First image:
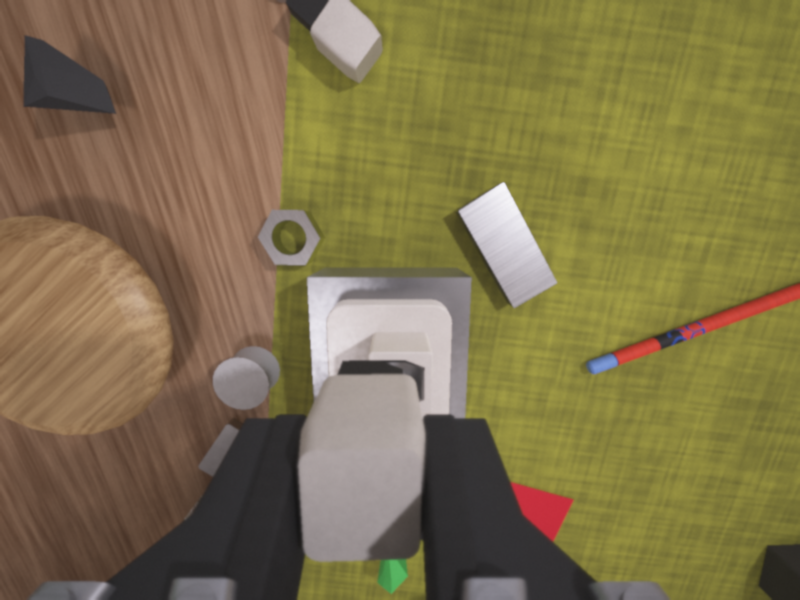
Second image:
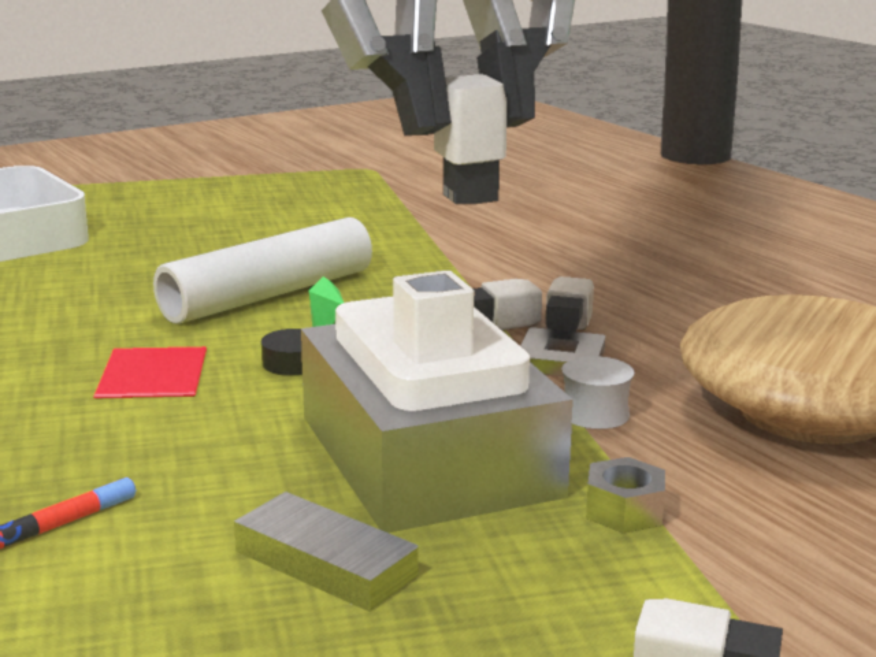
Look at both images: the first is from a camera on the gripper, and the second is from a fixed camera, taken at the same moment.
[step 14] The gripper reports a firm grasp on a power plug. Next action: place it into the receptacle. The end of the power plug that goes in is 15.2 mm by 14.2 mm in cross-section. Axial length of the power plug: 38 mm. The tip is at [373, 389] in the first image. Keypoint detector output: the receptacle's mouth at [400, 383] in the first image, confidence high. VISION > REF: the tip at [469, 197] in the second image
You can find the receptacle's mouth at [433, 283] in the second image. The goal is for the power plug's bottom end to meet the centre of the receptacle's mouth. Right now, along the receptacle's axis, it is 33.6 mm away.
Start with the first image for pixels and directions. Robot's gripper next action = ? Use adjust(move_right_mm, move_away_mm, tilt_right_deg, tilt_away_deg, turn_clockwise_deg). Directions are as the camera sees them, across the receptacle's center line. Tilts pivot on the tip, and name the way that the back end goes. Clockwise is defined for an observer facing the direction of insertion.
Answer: adjust(7.7, 13.5, -1, 1, 0)
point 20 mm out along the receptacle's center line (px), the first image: [401, 413]
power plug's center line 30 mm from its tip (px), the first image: [364, 470]
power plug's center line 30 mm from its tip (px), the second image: [469, 106]
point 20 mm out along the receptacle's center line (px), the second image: [433, 227]
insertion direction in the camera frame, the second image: [-0.01, 0.93, 0.36]
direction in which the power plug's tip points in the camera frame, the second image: [0.01, 0.92, 0.39]
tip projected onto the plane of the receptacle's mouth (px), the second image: [467, 294]
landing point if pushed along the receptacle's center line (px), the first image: [380, 344]
